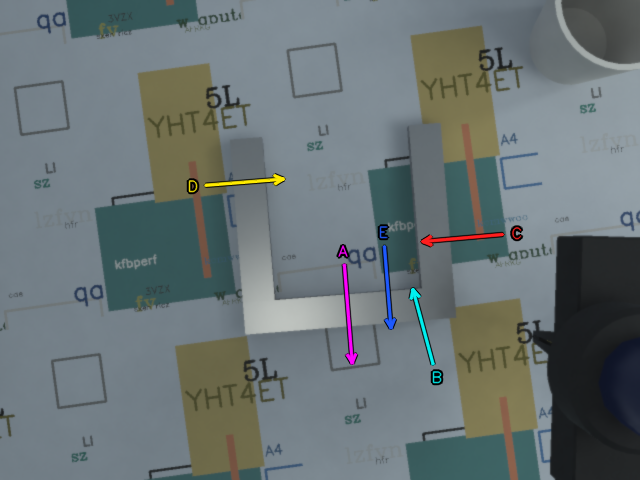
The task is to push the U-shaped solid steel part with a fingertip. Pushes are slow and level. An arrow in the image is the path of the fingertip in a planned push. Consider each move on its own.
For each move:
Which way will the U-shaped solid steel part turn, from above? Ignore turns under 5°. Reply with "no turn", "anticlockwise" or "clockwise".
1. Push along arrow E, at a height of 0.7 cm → clockwise
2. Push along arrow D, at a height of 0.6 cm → clockwise
